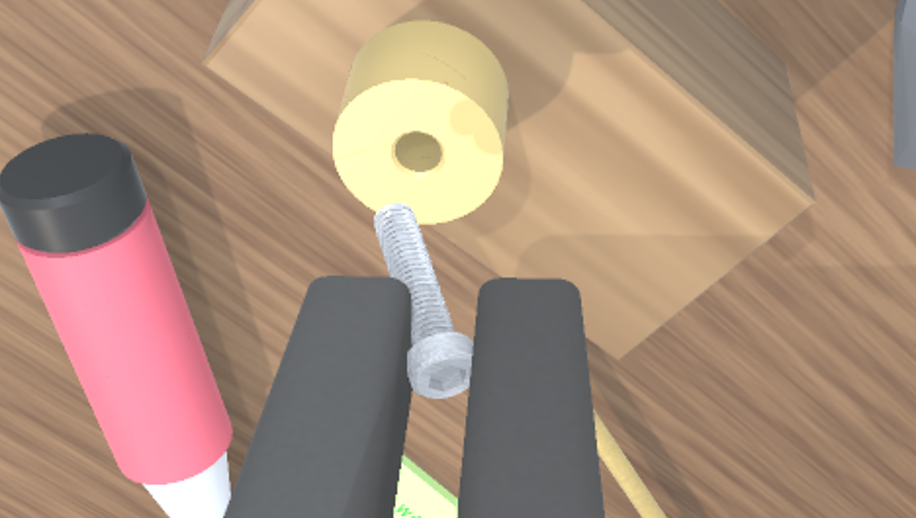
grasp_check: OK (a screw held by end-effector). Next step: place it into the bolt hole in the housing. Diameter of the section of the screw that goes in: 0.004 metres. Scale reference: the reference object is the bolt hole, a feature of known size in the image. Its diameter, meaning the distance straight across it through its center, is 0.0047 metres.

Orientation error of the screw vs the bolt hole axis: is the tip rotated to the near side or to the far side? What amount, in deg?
8° to the near side

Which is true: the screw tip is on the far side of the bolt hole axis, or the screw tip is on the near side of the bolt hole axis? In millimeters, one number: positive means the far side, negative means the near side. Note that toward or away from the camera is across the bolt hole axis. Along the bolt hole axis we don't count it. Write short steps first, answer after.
Tip at [393, 217], bolt hole at [418, 154]
Gap along the axis ≈ 10.5 mm
Pushed straight in, it lands at [404, 156]
Its miss has a component of 4.6 px to the far side
Scale that way ≈ 8.44 px/mm
Offset = 4.6 / 8.44 = 0.5 mm
So: 0.5

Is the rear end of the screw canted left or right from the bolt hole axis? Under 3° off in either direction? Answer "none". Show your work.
Tip at [393, 217]
10 mm back along its center line: [419, 295]
If it were straight, that would be at [381, 282]
The difference has a component of 40.1 px right
At about 11.39 px/mm, that's 40.1 / 11.39 = 3.5 mm
Its rear end leans asin(3.5 / 10) = 20° that way, so its tip points left
So: right
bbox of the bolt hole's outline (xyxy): [394, 134, 441, 174]
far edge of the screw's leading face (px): [389, 232]
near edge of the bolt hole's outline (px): [421, 134]
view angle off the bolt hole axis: 33°
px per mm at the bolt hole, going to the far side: 8.5
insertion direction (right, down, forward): [-0.02, -0.64, 0.77]
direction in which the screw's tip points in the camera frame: [-0.33, -0.75, 0.57]
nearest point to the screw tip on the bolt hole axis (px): [407, 215]
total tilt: 22°
